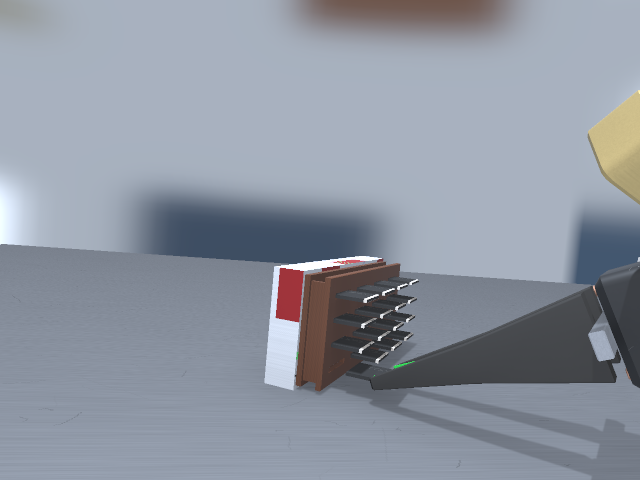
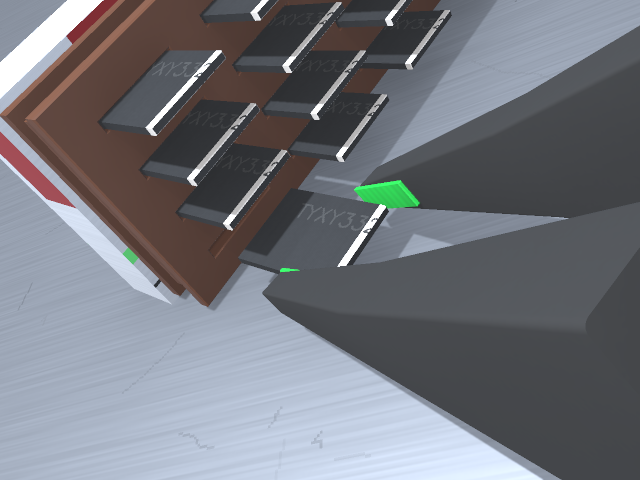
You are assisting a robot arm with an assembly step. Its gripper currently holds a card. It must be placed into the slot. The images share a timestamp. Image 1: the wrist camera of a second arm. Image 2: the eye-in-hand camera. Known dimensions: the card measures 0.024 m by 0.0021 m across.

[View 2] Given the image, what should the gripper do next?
It's lined up and straight, so guide it straight in.

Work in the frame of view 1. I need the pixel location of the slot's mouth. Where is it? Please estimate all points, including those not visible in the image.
(336, 365)

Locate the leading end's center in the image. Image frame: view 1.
(352, 368)

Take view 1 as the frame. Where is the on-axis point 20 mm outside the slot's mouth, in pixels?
(367, 371)

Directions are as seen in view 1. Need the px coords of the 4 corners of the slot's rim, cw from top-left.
(329, 367), (344, 358), (343, 362), (328, 372)

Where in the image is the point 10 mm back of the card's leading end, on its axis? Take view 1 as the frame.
(368, 372)

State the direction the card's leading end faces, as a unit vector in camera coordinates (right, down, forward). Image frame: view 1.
[-0.91, -0.10, 0.40]

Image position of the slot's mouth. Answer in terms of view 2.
(240, 218)

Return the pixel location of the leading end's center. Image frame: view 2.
(266, 224)

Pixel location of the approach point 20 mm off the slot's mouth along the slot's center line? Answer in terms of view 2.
(292, 230)

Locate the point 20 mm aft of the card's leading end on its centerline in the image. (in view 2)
(323, 238)

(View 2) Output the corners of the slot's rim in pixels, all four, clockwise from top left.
(263, 180), (269, 188), (215, 257), (209, 250)

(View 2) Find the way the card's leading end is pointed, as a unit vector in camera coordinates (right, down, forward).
[-0.72, -0.18, 0.67]

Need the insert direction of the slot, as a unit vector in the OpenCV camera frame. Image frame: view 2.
[-0.72, -0.18, 0.67]

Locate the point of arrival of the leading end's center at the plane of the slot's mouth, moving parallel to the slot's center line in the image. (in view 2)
(240, 218)

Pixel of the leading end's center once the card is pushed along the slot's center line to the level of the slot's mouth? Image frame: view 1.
(336, 365)
